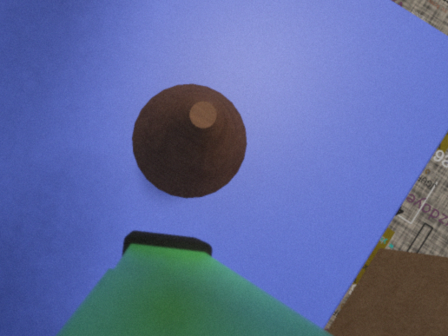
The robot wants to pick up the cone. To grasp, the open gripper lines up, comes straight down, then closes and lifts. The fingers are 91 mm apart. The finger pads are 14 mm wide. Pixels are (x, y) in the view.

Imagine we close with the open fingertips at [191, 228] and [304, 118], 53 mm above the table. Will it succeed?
No
